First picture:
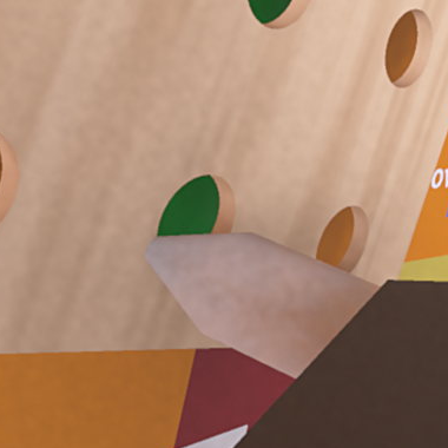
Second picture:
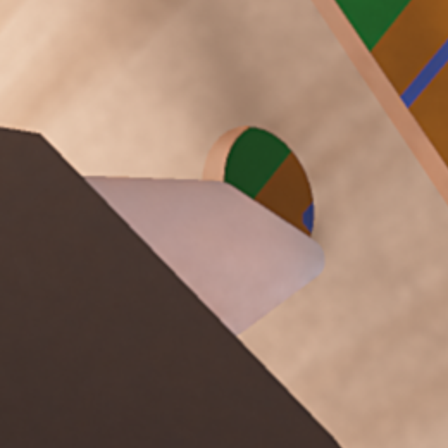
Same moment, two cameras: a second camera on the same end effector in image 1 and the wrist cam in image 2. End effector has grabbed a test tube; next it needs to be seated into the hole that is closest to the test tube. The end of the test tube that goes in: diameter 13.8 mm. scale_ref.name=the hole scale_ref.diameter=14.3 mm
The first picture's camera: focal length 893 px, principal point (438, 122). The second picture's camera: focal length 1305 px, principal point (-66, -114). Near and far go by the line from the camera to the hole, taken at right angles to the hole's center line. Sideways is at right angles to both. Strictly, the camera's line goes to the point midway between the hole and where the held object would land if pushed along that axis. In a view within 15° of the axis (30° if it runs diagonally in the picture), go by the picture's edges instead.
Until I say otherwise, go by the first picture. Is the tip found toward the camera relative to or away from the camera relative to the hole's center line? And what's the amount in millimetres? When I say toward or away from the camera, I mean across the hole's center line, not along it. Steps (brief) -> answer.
The first picture: tip at (154, 248), hole at (198, 223)
The second picture: tip at (310, 258), hole at (255, 197)
Let g be the gap along the axis, d the offset away from the first picture's camera, and s the offset downward in the first picture
s ≈ 5.4 mm
In the first picture it looks -3.5 mm out along the axis: 0.74 g + 0.67 d - 0.02 s = -3.5
In the second picture it looks 6.5 mm across the axis (down is positive): -0.99 d - 0.12 s = 6.5
Solving: g = 2.0 mm, d = -7.2 mm
Answer: toward, 7.2 mm
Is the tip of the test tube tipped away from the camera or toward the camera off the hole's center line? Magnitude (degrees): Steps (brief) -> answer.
If it were straight, the test tube would be seen about 46° from end-on
It's seen about 57° from end-on
Its back end leans 57 - 46 = 11° away from the camera, so its tip points toward the camera
Answer: toward, 11°
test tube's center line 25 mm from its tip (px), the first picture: (315, 321)
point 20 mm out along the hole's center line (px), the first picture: (305, 271)
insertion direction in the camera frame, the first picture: [-0.83, -0.25, 0.50]
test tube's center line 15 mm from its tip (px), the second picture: (191, 258)
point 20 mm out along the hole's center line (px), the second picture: (111, 230)
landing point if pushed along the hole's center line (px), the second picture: (323, 254)
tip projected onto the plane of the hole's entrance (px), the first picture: (144, 244)
